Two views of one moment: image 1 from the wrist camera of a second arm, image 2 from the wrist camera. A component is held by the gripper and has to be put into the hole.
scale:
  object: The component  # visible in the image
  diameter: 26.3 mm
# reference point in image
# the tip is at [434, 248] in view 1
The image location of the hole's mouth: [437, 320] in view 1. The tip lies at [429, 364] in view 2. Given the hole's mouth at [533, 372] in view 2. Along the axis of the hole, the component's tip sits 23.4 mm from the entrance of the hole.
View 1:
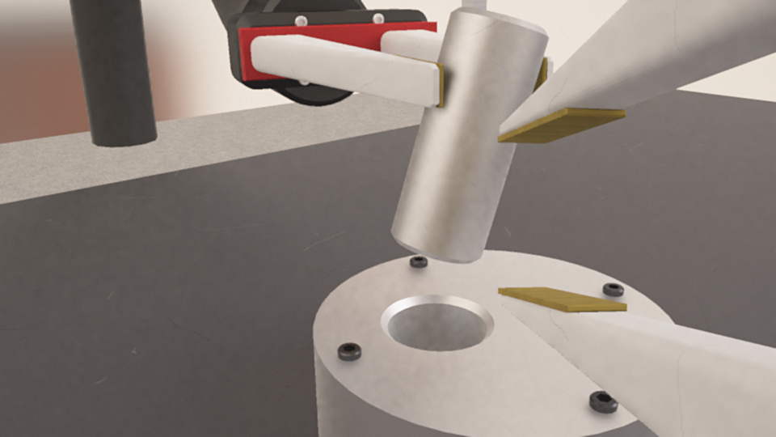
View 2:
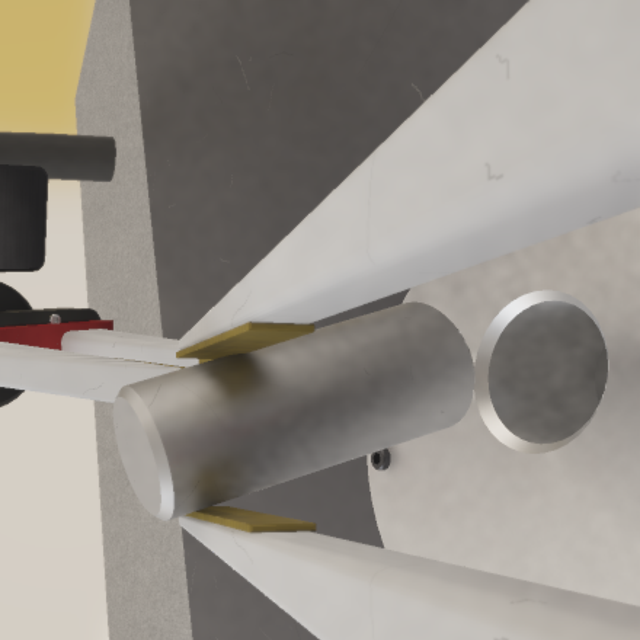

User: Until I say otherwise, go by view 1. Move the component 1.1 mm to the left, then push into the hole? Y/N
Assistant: No. That move goes the wrong way. Swing the component's rear end 14.6° to the left and 8.4° toward the viewer, pivoting on its tip. Shift the component 1.1 mm to the right. Then push it straight in.
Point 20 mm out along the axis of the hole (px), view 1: [438, 258]
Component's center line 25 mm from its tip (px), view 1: [459, 162]
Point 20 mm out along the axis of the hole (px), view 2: [444, 371]
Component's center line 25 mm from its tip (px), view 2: [318, 398]
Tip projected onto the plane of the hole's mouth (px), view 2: [532, 366]
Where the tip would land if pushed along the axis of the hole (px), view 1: [433, 321]
